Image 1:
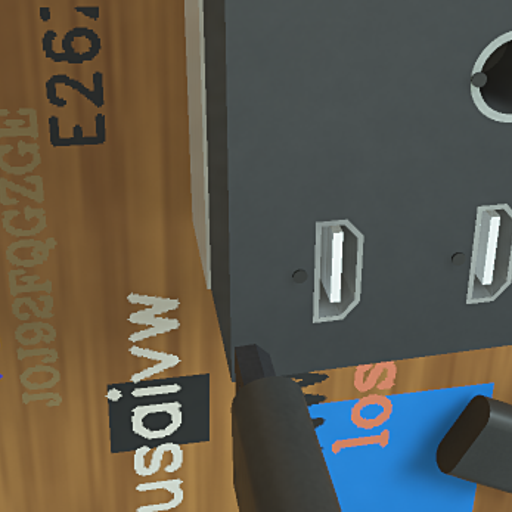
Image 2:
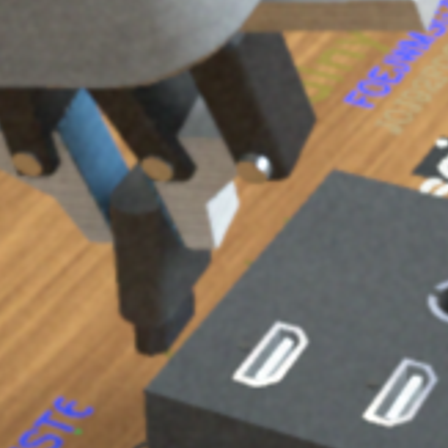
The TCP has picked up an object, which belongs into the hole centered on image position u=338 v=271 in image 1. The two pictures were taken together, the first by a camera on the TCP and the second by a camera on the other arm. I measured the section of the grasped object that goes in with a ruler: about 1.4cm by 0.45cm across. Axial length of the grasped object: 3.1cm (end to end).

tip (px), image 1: (252, 383)
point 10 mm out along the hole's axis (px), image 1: (358, 315)
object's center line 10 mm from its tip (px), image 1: (268, 443)
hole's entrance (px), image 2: (274, 355)
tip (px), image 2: (169, 330)
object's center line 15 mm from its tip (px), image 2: (164, 256)
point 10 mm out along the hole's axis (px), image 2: (273, 305)
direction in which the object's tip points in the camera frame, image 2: [0.03, 0.80, 0.60]
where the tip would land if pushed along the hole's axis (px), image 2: (170, 370)
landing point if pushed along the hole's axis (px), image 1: (242, 345)

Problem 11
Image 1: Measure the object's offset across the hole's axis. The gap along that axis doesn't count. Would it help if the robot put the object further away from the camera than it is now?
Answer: No

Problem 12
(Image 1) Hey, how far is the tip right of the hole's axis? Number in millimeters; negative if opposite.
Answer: -15.7

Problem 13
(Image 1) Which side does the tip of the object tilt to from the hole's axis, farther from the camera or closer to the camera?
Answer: closer

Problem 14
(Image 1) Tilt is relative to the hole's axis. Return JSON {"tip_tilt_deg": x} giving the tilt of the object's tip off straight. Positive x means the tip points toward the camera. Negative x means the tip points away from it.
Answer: {"tip_tilt_deg": 4}

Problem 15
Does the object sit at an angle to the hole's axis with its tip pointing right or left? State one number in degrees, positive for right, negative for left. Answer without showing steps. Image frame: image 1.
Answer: 0

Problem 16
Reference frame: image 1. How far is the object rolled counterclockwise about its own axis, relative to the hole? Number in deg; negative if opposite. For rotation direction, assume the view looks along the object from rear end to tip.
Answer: 1

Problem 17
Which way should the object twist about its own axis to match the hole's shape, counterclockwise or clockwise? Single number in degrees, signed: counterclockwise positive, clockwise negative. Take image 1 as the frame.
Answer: -1

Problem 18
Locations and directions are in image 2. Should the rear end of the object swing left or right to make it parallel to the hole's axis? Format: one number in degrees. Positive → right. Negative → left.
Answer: 1
